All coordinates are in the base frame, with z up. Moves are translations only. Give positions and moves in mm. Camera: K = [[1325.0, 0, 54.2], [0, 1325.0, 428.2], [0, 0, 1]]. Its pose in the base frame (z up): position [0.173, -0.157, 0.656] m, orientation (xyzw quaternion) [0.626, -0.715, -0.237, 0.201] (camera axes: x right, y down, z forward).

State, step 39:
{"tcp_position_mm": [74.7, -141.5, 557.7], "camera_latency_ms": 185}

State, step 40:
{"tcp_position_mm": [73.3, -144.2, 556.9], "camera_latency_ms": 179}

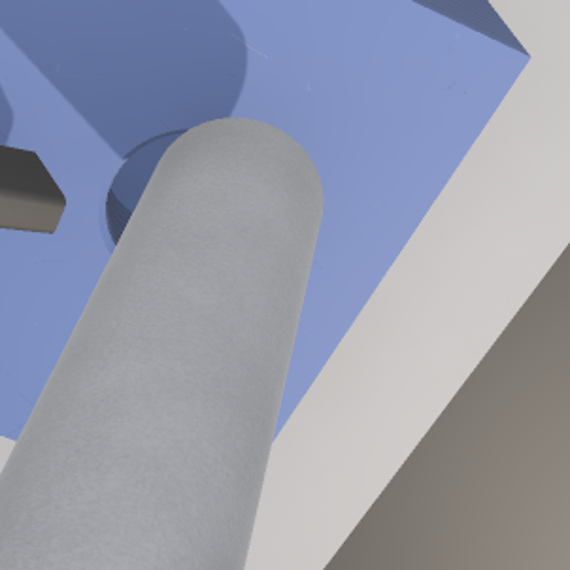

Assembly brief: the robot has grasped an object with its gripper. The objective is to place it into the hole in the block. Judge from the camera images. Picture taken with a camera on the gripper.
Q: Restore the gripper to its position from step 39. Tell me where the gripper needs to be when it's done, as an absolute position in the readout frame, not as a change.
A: [74.7, -141.5, 557.7]

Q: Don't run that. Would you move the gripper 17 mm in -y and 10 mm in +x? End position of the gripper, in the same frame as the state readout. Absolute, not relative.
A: [83.3, -161.2, 556.9]

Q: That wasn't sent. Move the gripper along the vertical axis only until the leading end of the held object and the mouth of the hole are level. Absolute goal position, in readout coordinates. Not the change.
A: [73.3, -144.2, 544.4]
